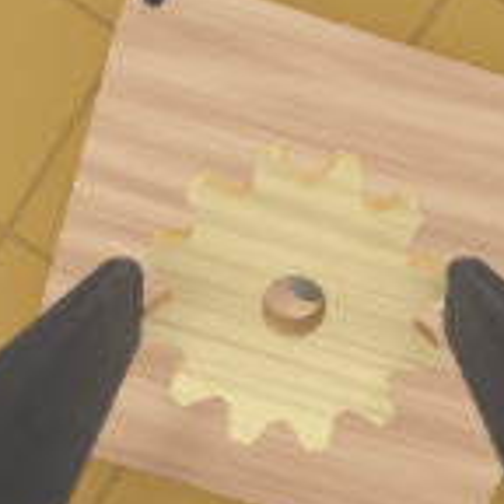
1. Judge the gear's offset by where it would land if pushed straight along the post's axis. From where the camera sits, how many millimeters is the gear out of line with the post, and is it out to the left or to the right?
3 mm, to the left

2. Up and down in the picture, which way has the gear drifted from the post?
Down
